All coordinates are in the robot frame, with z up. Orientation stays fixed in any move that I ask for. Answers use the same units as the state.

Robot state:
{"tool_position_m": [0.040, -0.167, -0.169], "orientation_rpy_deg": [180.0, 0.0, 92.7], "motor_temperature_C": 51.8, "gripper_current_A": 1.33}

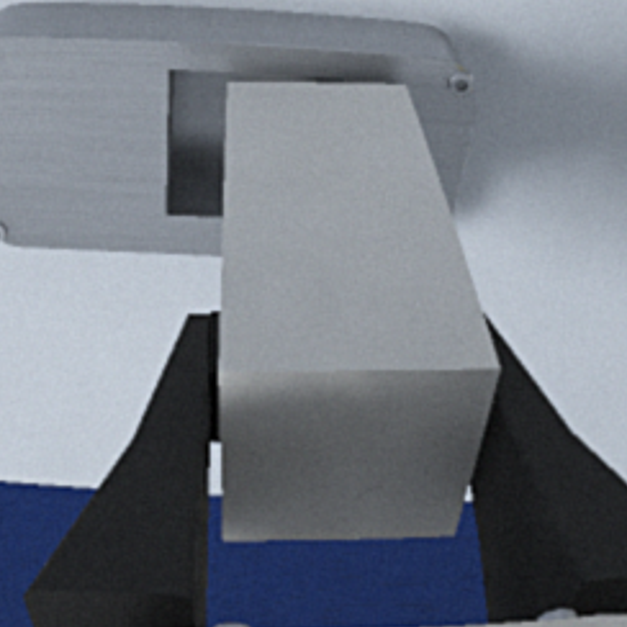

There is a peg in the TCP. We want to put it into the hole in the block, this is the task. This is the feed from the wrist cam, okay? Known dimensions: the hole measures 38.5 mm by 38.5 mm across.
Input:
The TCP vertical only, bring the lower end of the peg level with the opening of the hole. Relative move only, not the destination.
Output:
[0.000, 0.000, -0.006]
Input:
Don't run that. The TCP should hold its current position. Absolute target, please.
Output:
[0.040, -0.167, -0.169]
